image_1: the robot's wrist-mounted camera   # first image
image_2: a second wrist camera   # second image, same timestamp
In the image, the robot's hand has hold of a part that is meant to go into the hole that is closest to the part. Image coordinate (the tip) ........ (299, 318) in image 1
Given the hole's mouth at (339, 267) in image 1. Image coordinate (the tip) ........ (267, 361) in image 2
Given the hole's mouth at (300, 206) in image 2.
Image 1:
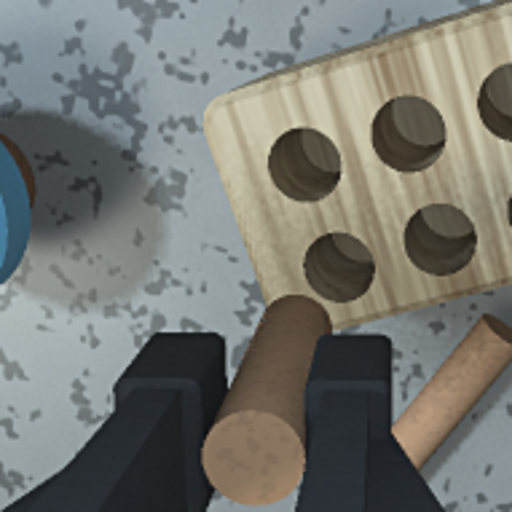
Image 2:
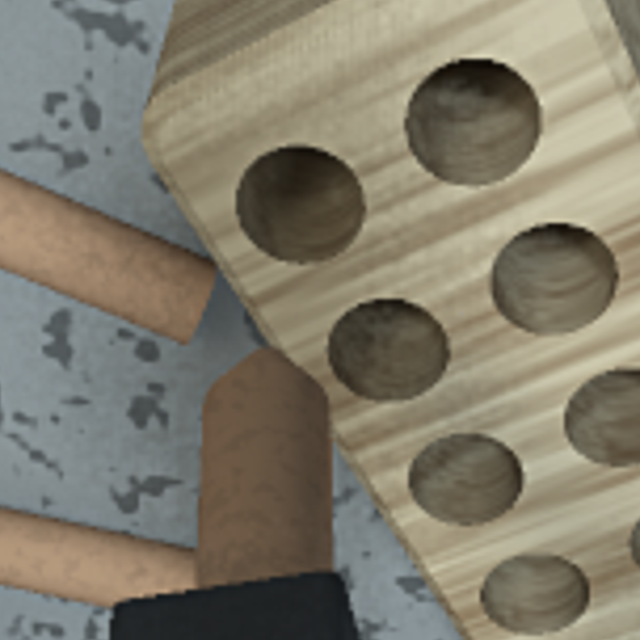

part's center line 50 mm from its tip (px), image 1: (265, 424)
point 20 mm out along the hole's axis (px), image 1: (319, 298)
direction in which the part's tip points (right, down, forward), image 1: [-0.01, -0.33, 0.94]
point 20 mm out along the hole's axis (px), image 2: (284, 314)
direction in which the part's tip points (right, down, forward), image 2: [-0.01, -0.80, 0.60]
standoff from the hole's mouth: 29.6 mm
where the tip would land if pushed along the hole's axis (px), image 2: (292, 195)
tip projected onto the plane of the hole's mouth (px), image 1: (331, 270)

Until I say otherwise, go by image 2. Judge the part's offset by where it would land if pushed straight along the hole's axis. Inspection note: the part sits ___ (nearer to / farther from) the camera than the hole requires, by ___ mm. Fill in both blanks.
Nearer to, 1.1 mm

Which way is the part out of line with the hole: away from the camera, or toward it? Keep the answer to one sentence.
It is out of line toward the camera.

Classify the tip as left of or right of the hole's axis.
left

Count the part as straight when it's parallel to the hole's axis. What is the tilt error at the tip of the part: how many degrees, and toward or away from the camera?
5° toward the camera

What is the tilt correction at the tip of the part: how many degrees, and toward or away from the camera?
5° away from the camera

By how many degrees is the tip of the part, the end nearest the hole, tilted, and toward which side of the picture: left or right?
5° to the left

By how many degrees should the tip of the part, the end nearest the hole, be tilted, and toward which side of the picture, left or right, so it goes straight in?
5° to the right
